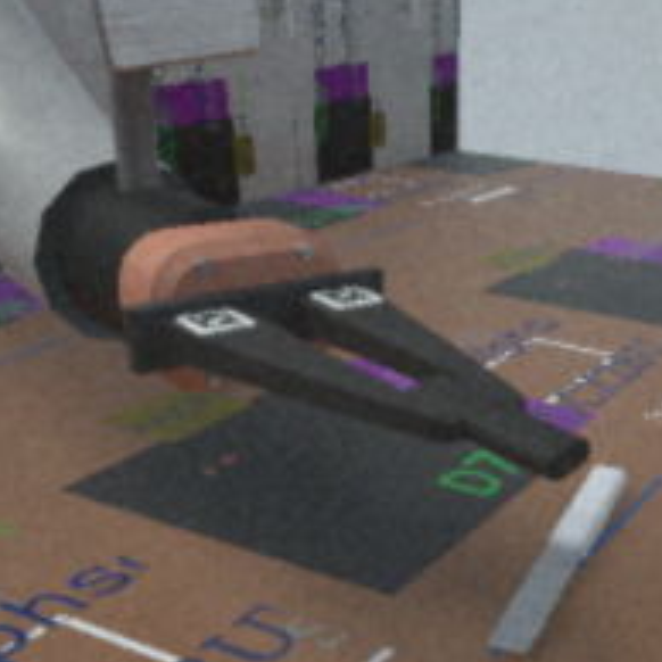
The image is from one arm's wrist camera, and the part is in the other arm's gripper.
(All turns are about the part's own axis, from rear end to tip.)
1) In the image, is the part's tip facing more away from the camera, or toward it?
Toward
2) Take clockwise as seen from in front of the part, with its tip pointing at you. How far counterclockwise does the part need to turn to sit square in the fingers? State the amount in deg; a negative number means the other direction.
-14
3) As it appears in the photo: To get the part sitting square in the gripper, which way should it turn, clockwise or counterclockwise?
Clockwise
